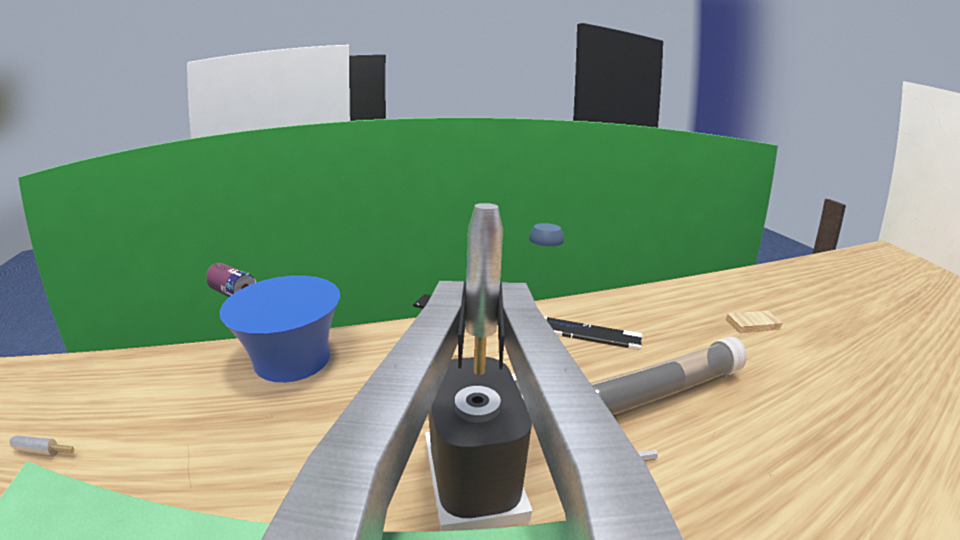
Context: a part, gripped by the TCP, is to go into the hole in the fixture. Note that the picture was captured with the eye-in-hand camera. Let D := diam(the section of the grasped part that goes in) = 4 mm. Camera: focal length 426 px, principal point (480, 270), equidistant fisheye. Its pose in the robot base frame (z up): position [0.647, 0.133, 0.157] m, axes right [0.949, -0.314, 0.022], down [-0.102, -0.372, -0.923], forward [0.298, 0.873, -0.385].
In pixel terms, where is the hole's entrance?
(477, 399)
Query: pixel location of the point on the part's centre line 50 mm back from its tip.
(485, 235)
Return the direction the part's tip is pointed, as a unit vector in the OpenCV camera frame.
[-0.04, 0.92, 0.39]
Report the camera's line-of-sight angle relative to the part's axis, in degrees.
53 deg
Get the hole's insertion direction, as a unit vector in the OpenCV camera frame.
[-0.02, 0.92, 0.39]
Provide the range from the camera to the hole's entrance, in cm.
15.7 cm
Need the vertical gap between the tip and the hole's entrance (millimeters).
12 mm
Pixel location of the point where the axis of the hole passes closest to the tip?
(478, 374)
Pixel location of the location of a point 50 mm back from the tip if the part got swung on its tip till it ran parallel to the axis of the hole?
(482, 235)
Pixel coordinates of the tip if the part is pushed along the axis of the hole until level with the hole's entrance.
(478, 398)
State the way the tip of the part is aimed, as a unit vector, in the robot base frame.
[-0.01, 0.01, -1.00]
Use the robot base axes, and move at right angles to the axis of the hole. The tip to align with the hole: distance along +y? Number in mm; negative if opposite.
-1
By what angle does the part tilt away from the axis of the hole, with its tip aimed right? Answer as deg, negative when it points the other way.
-1
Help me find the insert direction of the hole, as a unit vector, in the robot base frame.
[0.00, 0.00, -1.00]
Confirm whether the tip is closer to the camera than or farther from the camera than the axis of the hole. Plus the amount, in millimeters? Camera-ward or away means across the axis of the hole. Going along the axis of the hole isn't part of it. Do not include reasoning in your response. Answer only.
Farther, 1 mm
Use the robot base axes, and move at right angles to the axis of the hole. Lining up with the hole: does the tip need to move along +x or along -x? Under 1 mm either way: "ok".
ok
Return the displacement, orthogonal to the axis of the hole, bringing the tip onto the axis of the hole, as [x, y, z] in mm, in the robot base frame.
[-0.5, -0.6, 0.0]
